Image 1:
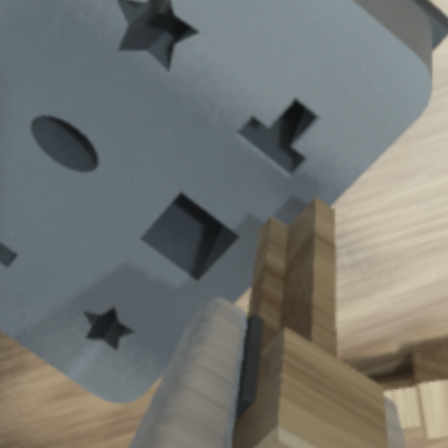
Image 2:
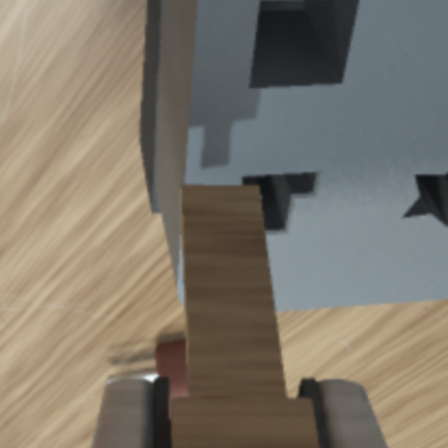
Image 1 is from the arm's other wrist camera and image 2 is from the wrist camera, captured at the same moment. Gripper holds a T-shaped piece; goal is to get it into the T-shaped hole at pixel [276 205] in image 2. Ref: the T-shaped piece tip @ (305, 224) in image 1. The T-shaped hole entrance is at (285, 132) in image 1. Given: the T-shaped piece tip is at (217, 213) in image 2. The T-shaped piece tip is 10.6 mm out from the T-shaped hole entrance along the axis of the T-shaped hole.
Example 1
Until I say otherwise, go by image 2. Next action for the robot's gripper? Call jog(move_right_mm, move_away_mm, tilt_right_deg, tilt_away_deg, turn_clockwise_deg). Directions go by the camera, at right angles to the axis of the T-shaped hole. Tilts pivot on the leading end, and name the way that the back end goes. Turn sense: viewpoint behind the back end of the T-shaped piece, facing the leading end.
jog(10.5, 12.3, 7, 0, 1)
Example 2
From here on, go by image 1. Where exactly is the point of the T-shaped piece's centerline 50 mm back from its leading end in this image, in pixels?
(295, 416)
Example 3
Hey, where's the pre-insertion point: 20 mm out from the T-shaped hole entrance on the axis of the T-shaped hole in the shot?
(266, 176)
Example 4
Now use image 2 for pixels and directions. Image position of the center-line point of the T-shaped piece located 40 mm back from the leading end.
(233, 403)
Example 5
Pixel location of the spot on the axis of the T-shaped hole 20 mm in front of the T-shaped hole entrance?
(302, 278)
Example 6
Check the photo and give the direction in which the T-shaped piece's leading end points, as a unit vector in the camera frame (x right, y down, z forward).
[0.00, -0.72, 0.69]
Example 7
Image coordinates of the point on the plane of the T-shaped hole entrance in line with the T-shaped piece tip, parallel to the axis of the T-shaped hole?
(206, 175)
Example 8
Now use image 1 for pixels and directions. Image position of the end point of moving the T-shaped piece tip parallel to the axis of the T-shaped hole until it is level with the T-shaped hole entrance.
(312, 199)
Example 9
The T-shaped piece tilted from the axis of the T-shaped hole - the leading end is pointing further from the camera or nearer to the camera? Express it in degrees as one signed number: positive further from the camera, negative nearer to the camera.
-1
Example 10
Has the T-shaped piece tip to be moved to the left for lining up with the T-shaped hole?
Yes
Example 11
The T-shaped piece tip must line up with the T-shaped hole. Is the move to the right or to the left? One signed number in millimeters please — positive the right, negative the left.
-9.9
